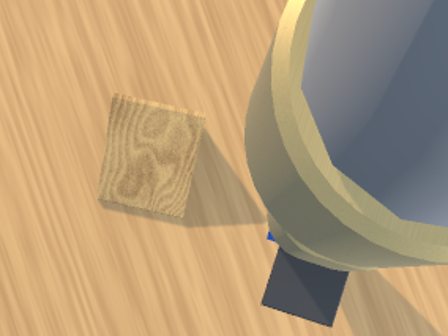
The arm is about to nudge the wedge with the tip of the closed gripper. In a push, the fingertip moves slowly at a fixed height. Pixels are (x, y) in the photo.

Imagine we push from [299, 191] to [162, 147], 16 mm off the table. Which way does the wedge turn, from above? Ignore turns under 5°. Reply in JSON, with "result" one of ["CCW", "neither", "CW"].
{"result": "neither"}
